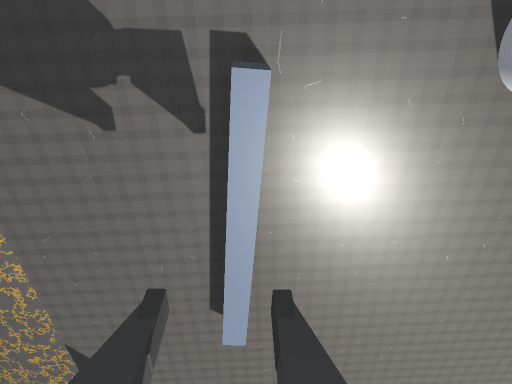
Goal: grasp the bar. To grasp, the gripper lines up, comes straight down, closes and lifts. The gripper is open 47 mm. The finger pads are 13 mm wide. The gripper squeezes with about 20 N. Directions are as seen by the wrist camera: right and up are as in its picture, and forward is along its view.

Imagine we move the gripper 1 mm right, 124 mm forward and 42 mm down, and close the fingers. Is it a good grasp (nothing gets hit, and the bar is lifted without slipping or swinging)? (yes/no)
yes

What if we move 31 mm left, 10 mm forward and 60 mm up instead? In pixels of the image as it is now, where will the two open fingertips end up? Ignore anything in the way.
(110, 169) and (207, 171)

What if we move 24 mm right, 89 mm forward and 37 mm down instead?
(234, 305) and (296, 306)

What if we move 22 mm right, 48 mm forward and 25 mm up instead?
(227, 231) and (303, 232)
